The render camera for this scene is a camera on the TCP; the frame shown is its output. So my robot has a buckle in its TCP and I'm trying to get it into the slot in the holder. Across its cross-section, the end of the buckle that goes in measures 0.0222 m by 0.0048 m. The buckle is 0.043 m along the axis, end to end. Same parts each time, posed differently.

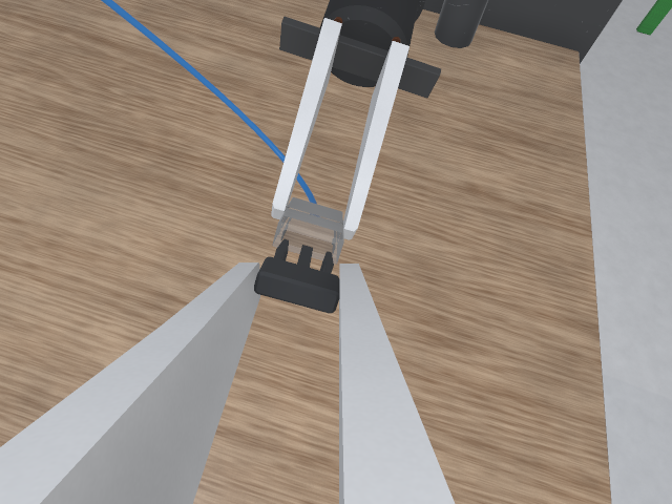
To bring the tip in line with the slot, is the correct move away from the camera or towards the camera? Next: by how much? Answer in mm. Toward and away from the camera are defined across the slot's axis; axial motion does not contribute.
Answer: 0.0 mm
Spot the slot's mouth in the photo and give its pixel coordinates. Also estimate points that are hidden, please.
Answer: (308, 243)

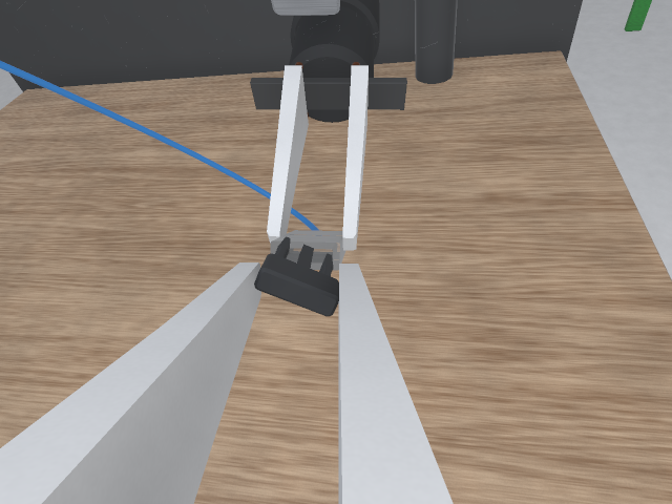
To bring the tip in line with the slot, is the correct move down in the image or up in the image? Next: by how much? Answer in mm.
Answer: Down, 2.6 mm
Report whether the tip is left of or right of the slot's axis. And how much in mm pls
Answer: Right, 1.5 mm
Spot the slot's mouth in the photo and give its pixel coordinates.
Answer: (305, 255)

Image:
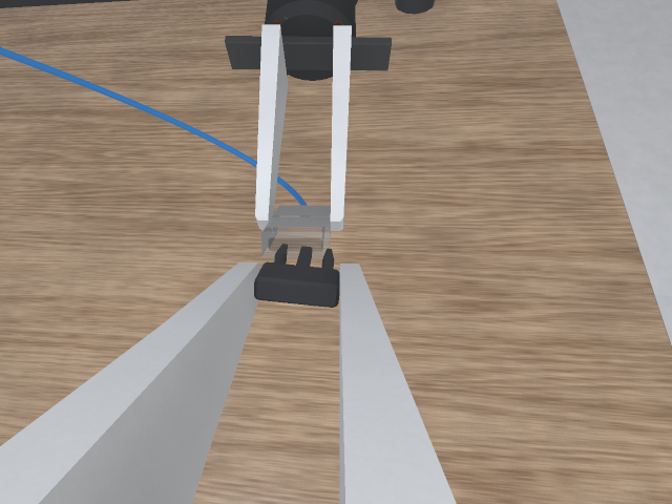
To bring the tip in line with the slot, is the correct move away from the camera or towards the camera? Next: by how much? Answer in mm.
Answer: Away, 2.1 mm
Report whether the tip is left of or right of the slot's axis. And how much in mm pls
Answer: Right, 5.2 mm
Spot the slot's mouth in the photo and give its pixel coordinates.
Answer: (295, 244)
